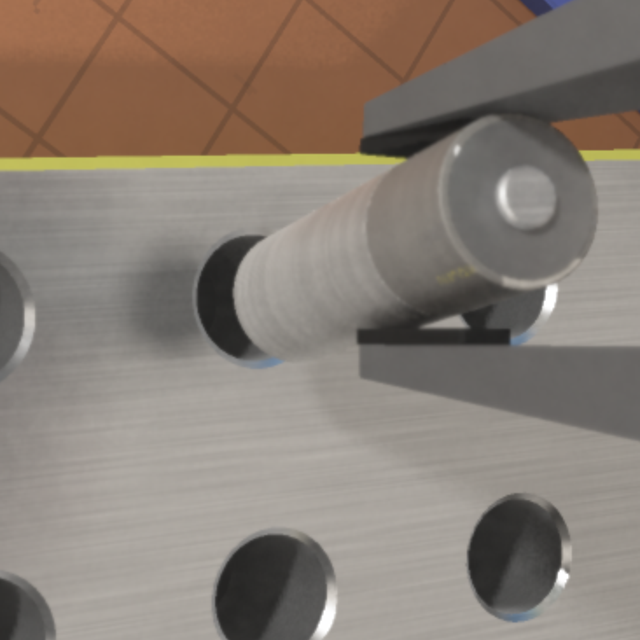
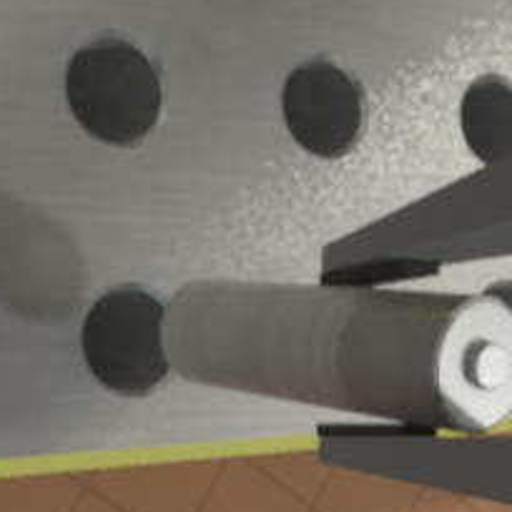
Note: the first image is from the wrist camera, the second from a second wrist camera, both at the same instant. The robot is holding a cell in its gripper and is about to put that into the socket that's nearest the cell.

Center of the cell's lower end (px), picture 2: x=203, y=331
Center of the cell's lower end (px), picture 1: x=295, y=297

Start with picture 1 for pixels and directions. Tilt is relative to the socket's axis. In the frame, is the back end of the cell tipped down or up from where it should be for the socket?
up
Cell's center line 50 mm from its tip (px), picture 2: x=483, y=365

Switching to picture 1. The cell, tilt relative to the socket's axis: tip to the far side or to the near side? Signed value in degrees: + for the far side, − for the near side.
6

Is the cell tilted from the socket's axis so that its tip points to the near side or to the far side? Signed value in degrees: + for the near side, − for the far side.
-6
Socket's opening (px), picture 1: x=257, y=297
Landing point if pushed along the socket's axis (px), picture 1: x=233, y=300
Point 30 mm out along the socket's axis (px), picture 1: x=390, y=291

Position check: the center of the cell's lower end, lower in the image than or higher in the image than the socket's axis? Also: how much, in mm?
Lower, 0.2 mm
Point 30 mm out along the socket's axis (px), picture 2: x=237, y=324
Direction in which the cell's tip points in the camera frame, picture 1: [-0.37, 0.13, 0.92]

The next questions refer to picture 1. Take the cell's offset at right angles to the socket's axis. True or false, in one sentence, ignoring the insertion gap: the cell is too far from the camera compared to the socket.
False, it is not too far from the camera.

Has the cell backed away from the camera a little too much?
No
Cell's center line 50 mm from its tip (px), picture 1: x=522, y=199
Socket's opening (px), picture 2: x=132, y=339
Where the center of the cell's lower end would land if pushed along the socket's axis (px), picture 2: x=152, y=338
